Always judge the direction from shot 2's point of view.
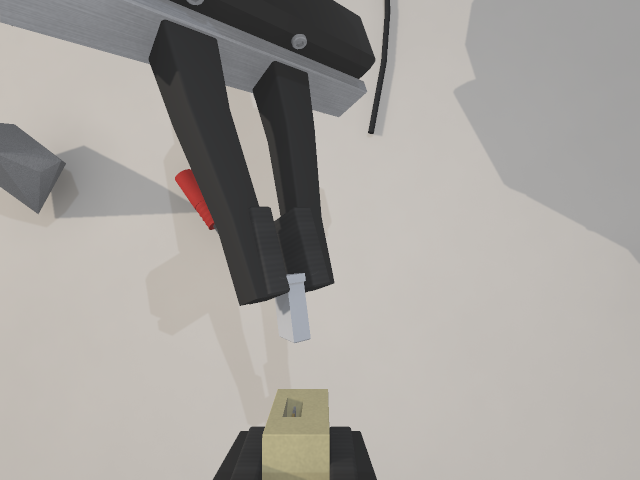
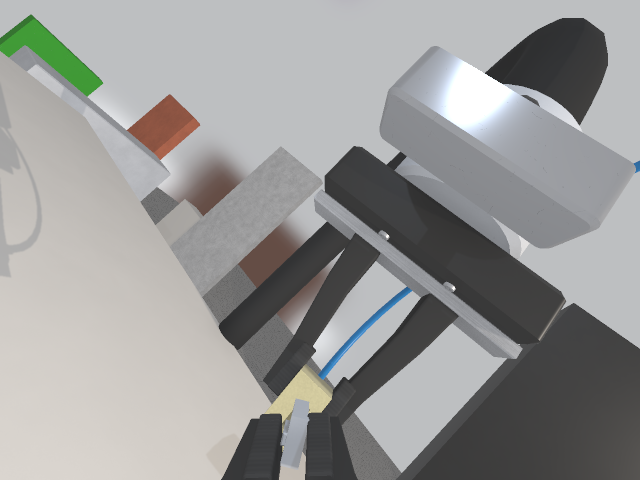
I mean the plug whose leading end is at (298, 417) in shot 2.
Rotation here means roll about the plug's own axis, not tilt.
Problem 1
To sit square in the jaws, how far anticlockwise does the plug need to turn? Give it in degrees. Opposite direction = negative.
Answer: 15
